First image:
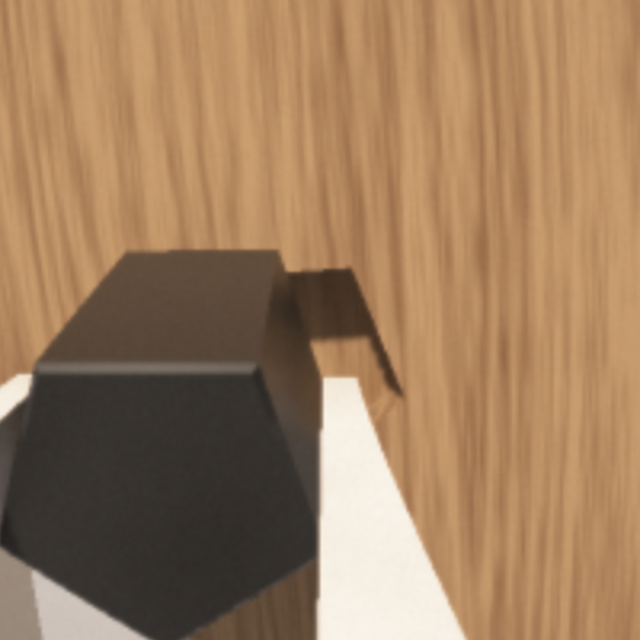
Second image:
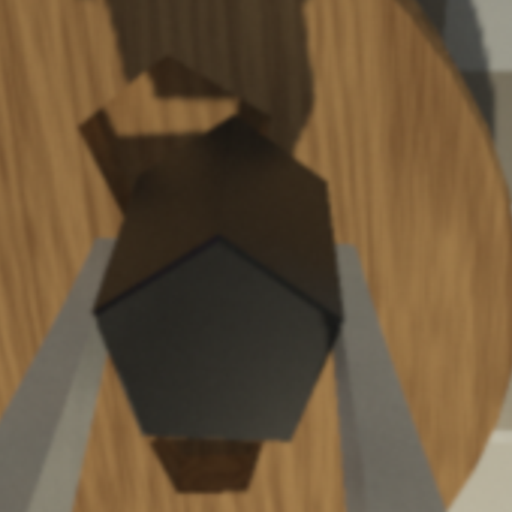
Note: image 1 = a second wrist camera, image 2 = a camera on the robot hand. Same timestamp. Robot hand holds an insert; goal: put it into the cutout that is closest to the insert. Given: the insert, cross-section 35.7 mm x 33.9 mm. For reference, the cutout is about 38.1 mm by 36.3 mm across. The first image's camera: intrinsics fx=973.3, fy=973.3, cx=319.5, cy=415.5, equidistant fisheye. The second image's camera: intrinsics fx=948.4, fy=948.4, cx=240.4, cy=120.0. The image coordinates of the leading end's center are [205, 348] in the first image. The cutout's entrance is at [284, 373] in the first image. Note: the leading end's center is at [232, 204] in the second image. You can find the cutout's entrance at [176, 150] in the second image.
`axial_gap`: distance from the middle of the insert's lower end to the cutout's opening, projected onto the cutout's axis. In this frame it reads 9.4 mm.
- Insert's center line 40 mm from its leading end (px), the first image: [165, 465]
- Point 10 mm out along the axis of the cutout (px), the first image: [281, 393]
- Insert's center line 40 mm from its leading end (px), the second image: [220, 317]
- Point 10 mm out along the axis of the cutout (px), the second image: [172, 173]
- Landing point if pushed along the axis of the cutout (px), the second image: [233, 182]
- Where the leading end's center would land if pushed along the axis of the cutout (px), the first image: [212, 332]

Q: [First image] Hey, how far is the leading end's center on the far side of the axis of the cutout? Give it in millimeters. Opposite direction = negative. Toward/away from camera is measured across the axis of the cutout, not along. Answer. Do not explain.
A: -3

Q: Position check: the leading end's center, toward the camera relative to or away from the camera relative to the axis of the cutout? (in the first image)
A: Toward

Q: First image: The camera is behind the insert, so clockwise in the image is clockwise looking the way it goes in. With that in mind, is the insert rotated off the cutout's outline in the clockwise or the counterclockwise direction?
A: It's rotated off in the clockwise direction.

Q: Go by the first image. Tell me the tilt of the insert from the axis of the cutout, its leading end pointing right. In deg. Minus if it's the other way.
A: -1

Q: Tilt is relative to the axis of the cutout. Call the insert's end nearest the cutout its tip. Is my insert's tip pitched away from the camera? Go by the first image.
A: No.

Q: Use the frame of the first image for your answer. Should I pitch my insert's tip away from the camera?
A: Yes.

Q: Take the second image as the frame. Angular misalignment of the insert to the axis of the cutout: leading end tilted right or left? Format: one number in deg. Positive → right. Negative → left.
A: 1

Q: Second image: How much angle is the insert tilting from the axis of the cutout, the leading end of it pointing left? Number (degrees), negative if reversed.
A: -1
